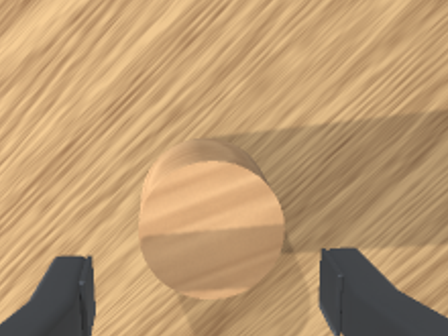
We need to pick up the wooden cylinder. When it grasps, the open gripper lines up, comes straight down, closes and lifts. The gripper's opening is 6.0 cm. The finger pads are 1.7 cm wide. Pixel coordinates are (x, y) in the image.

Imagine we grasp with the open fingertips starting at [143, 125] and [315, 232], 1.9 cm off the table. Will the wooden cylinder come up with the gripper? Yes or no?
Yes
